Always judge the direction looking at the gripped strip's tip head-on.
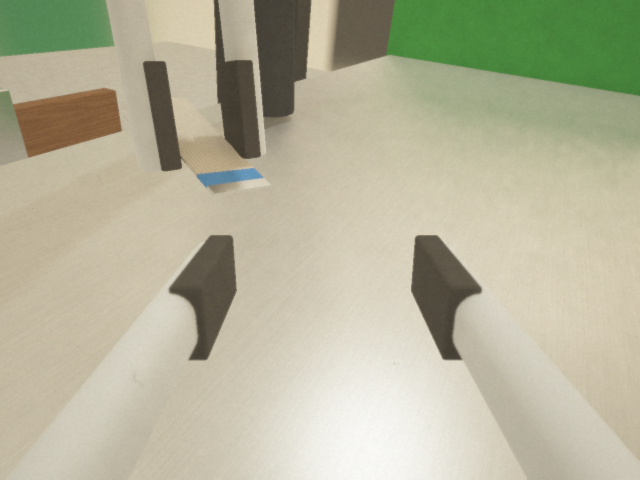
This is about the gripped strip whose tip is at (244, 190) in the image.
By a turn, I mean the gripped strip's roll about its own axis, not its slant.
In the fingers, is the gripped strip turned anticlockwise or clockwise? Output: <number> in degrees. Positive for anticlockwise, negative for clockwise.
-9
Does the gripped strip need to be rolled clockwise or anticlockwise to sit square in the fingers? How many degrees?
Anticlockwise, 9°
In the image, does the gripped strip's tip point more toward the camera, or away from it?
Toward
